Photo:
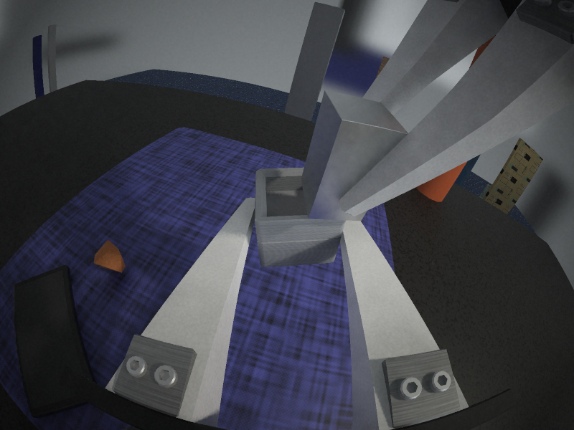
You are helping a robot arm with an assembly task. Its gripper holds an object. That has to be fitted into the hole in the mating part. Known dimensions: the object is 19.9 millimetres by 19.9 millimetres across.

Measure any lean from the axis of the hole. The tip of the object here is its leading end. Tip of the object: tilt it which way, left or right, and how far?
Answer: 8.7° to the right

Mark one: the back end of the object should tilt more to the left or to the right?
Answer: left

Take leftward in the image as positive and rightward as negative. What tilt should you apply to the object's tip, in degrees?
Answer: -8.7°

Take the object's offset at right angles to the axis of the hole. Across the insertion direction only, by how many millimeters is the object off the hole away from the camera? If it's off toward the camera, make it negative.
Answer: -6.4 mm

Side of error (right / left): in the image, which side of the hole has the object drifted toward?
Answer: Right

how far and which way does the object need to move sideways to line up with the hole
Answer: 13.0 mm left

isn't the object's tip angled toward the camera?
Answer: no
